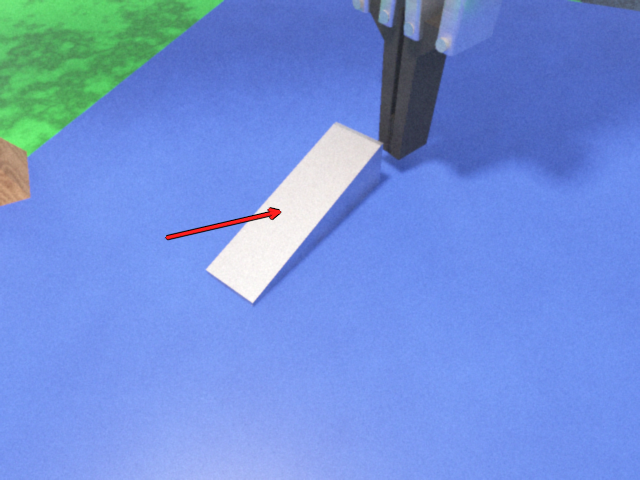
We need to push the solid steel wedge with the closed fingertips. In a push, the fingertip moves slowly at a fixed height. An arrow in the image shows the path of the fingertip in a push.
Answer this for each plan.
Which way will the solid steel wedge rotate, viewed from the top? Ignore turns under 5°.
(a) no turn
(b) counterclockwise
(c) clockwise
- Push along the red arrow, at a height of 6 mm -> b
